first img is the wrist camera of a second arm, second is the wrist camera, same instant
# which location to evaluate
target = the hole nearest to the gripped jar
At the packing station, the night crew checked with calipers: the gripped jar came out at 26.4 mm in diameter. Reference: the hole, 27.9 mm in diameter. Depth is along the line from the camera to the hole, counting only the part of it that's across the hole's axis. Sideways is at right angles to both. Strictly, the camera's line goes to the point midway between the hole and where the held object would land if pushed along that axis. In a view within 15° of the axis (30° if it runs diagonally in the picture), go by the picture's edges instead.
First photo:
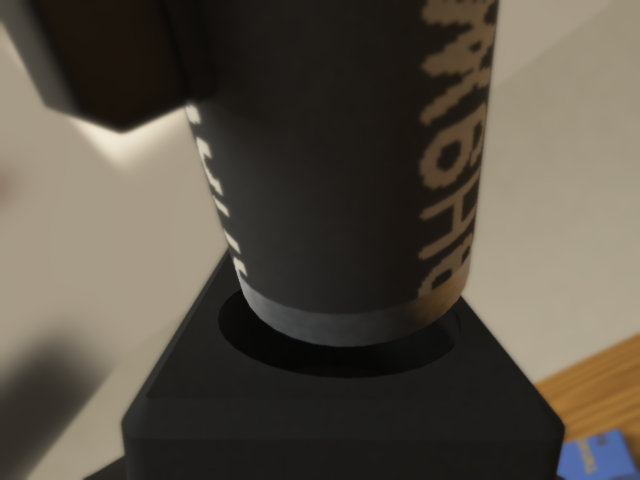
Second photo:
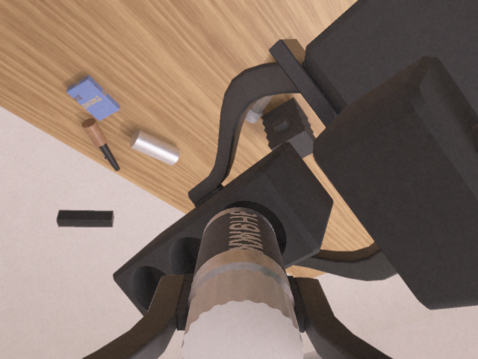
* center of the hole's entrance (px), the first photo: [338, 310]
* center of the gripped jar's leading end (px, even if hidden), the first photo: [353, 268]
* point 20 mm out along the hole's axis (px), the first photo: [344, 136]
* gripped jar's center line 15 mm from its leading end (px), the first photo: [341, 156]
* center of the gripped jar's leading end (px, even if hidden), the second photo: [238, 239]
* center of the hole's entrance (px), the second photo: [250, 235]
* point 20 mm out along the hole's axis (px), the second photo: [229, 265]
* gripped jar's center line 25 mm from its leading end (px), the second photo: [240, 275]
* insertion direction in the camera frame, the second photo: [0.36, -0.34, 0.87]
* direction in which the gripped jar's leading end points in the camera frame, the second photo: [-0.01, -0.25, 0.97]
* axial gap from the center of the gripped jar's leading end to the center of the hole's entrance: 4.5 mm
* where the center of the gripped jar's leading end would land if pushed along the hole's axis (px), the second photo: [243, 233]
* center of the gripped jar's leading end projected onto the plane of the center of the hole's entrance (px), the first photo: [351, 303]

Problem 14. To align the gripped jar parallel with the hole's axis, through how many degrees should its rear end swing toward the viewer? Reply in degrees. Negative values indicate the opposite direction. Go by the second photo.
-18

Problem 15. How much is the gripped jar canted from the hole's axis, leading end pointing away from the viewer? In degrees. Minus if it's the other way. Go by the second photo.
18

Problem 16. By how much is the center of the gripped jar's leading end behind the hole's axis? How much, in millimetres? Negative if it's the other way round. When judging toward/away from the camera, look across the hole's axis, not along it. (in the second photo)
1.4

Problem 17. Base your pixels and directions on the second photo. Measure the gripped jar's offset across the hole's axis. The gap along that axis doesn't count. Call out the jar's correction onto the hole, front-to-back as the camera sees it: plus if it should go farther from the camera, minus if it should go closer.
-1.4 mm

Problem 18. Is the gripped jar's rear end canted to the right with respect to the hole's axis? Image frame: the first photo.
no

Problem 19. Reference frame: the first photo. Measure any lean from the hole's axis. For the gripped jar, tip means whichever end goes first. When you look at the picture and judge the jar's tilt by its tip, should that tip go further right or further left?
The tip should go further left.
